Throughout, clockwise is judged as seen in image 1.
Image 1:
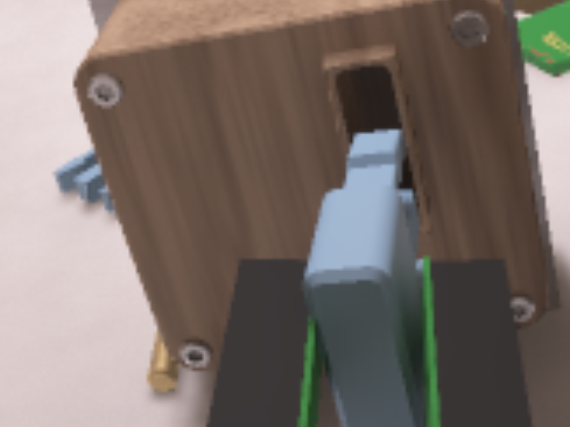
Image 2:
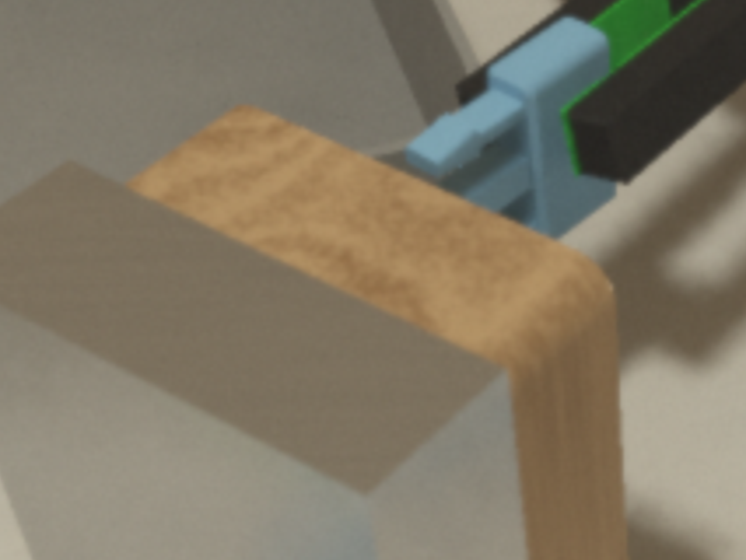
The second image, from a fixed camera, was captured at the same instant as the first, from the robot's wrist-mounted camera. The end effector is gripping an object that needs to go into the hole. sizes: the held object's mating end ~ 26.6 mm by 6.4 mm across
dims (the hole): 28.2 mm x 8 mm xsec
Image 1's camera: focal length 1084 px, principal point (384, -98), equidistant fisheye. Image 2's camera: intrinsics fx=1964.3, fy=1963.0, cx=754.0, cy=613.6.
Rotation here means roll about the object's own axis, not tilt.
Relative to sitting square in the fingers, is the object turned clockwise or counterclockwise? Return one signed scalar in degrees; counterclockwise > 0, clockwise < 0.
10.4

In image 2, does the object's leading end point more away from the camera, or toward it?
toward
